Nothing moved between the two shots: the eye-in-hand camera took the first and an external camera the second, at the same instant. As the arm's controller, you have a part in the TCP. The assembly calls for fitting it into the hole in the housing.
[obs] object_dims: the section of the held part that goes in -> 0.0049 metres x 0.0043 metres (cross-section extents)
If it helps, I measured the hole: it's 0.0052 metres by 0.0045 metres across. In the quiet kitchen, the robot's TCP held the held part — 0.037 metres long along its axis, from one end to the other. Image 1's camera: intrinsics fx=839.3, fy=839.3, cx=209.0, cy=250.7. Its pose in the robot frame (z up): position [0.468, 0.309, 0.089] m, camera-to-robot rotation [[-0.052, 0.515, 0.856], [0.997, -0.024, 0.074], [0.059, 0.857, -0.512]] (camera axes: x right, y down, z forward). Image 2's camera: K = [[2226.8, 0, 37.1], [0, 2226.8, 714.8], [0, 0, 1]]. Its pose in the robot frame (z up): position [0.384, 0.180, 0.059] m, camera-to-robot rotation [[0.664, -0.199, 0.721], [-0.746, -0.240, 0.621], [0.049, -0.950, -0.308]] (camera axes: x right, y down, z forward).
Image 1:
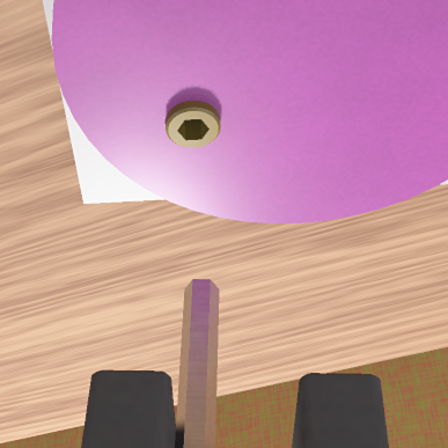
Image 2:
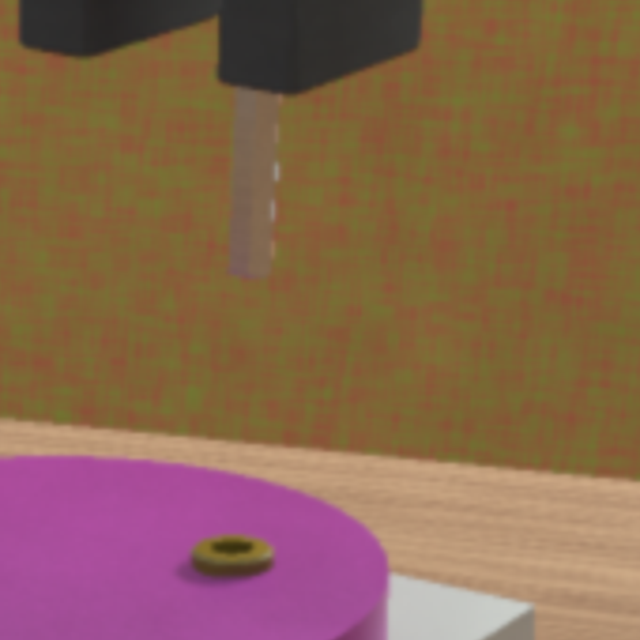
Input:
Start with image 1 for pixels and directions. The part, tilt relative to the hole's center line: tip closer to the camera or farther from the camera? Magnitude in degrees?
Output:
4 degrees farther

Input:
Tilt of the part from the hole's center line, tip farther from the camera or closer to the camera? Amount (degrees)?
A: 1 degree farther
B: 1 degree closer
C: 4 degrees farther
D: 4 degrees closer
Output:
C

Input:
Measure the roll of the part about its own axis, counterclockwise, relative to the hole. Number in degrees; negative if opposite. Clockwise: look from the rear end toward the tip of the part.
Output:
0

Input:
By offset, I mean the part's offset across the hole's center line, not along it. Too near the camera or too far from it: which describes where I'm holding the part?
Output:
Too far from it.

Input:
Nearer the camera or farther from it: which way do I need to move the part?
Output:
Nearer the camera.

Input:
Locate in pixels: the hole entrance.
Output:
[193, 129]

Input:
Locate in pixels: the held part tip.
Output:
[202, 287]

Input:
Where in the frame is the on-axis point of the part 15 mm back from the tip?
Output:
[198, 377]

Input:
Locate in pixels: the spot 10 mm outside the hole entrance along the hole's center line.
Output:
[196, 175]

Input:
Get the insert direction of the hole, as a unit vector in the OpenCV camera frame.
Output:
[-0.06, -0.78, 0.62]

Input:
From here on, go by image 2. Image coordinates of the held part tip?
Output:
[250, 271]

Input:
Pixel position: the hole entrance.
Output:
[232, 547]

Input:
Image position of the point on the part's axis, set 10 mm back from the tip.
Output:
[254, 175]

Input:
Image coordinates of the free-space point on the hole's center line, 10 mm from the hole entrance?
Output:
[232, 457]

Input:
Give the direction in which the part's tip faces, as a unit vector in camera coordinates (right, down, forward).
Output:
[0.01, 0.87, 0.50]

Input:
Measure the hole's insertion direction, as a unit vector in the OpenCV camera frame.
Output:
[0.03, 0.92, 0.40]

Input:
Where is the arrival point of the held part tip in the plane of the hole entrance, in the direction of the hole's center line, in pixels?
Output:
[247, 540]

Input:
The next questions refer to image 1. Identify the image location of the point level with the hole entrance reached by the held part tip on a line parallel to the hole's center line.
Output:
[192, 142]
